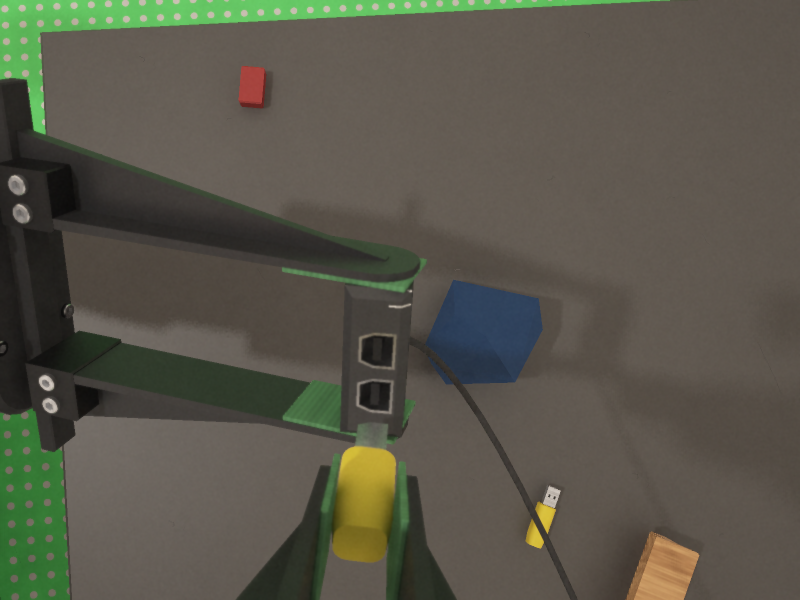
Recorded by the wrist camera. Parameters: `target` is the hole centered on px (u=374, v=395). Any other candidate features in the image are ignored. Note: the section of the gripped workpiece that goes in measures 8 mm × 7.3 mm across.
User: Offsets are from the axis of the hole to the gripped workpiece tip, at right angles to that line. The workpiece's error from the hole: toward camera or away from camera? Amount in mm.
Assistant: Away from camera, 4.8 mm.

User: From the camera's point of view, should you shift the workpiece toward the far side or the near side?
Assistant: The near side

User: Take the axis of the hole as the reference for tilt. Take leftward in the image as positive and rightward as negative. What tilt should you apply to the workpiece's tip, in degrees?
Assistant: -2°

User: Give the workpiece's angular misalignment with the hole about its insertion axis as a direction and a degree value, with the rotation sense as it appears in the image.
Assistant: clockwise 4 deg

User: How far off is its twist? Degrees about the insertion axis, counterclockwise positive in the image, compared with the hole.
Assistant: -4

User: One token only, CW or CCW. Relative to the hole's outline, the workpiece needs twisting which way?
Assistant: CCW

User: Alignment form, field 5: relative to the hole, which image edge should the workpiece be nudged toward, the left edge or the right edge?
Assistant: Left edge
